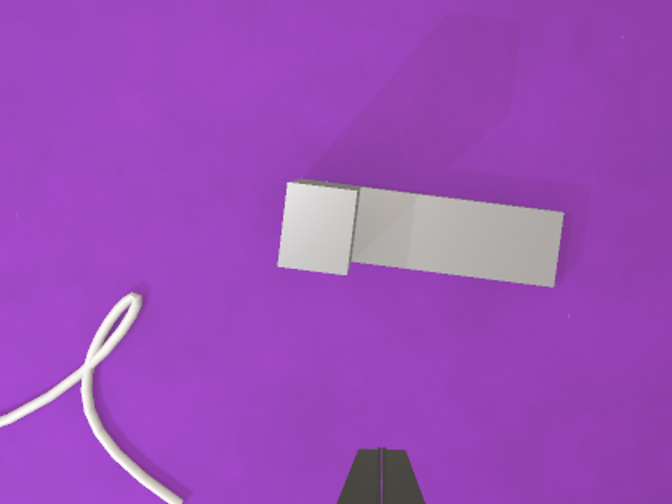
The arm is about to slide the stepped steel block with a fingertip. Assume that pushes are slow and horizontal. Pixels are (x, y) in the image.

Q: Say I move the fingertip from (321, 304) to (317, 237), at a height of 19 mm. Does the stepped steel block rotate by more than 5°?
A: Yes

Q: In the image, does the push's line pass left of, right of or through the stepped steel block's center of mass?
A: Left of it

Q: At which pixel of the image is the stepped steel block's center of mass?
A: (375, 228)

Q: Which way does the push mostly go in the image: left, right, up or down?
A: up
